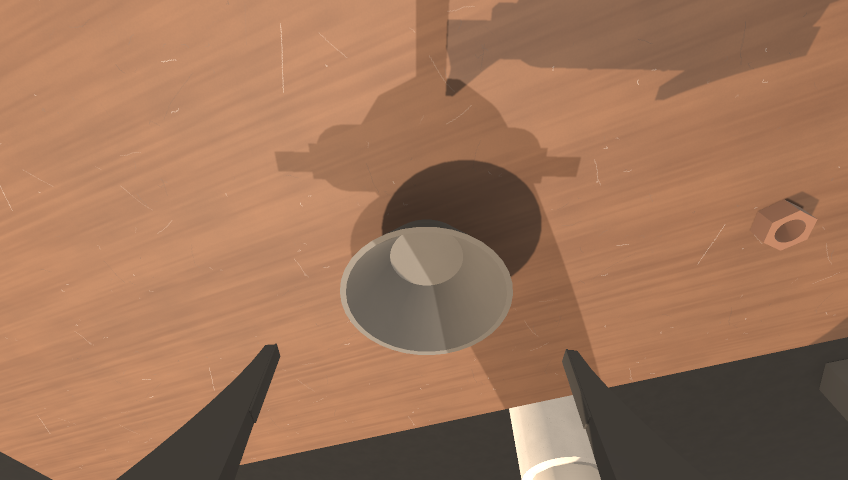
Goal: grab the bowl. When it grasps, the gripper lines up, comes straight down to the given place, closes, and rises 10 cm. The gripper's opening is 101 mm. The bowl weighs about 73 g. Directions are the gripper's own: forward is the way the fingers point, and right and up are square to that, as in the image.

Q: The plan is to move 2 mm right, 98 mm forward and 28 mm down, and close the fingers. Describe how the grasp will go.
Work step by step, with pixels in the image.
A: Open fingertips: [340, 249] and [512, 252]
Their height above the table: 30 mm
Way in: clear.
The fingers overlap it by 14 mm from their tips.
Width at the pads: 91 mm
Once gripped, the pads press on it about 30° from head-on.
Weight: about 73 g
Center of mass: [426, 272], 25 mm horizontally from the middle of where it's gripped
The pads can hold that.
Answer: It's held firmly, and lifts cleanly.
